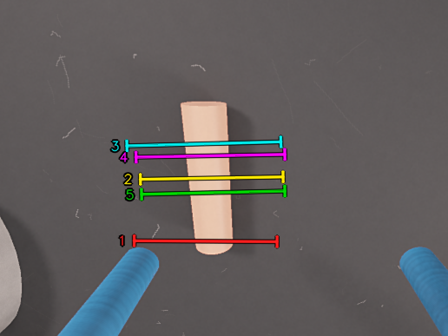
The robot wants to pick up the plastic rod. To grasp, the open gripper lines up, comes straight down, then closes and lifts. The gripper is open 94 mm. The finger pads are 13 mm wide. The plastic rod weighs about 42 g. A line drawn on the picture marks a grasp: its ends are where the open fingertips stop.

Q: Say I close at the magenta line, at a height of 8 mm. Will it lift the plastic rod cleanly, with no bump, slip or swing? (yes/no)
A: yes
